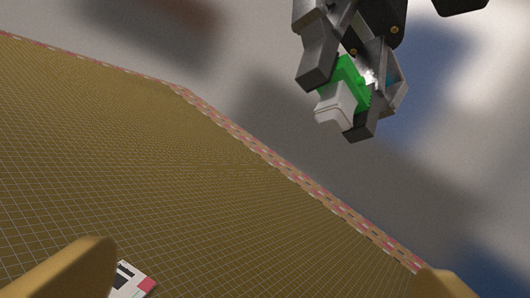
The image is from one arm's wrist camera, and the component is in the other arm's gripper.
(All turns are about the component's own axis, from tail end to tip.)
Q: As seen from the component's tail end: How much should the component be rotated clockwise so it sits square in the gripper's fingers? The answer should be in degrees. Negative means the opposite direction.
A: 5
